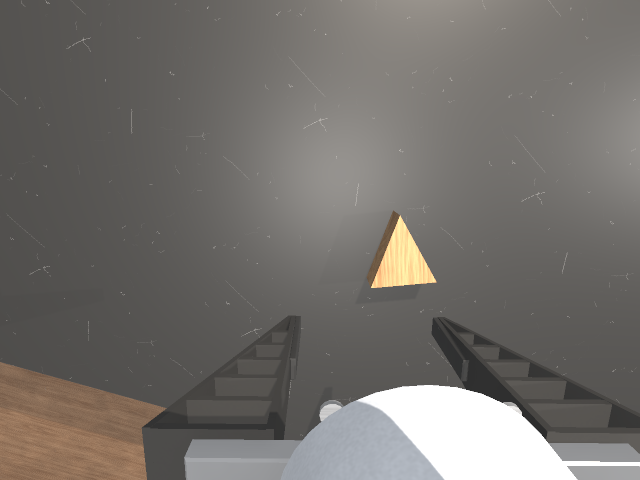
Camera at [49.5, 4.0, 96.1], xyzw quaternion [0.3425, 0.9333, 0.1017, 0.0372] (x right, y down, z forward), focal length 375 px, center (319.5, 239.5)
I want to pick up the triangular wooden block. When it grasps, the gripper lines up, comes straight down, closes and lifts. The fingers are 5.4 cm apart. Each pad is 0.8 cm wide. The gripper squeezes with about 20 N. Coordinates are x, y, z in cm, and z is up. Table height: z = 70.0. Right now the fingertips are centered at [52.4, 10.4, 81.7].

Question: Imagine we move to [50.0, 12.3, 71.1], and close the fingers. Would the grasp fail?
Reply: No.

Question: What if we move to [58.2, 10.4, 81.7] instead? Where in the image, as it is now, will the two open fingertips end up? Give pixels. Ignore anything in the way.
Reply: [201, 403] and [325, 404]

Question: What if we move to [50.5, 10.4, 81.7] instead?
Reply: [336, 295] and [469, 297]

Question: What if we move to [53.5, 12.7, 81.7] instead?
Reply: [316, 377] and [443, 379]
